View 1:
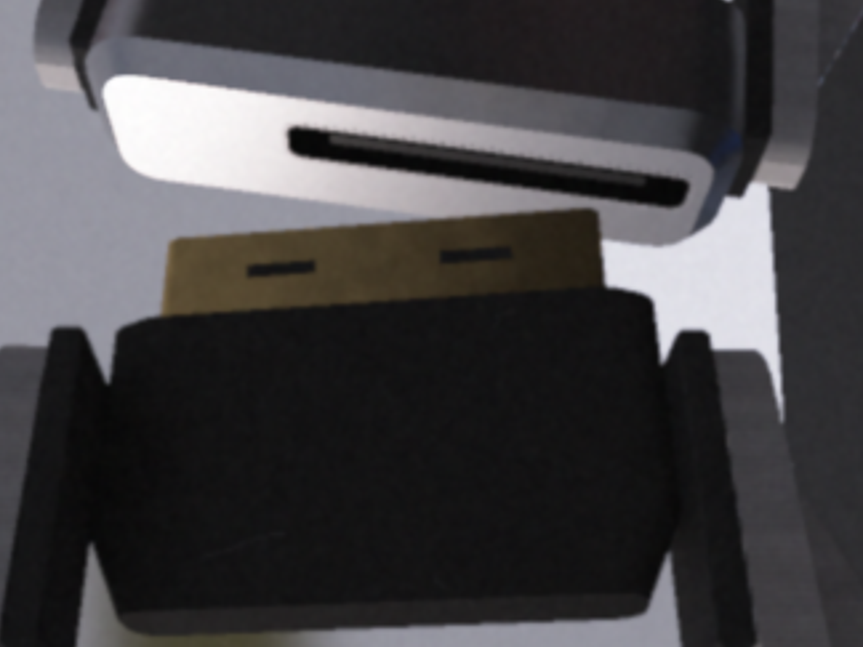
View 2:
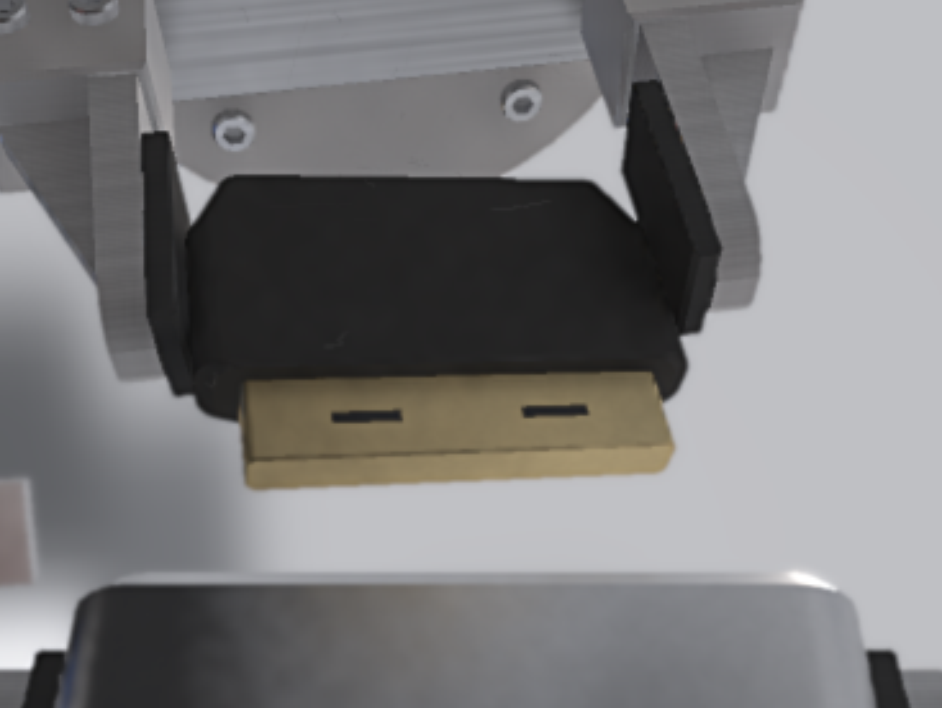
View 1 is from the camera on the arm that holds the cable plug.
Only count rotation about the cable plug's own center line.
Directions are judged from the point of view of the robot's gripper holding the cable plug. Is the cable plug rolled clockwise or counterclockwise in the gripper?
Counterclockwise
